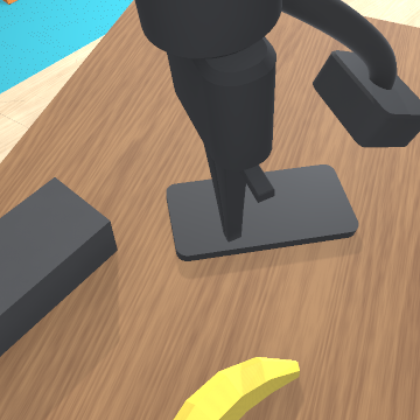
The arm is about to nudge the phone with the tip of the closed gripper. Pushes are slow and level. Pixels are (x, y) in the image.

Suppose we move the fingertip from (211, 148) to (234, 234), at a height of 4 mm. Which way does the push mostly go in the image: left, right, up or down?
down

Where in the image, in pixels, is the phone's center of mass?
(259, 210)

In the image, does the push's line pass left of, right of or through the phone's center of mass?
Left of it

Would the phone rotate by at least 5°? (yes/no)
yes
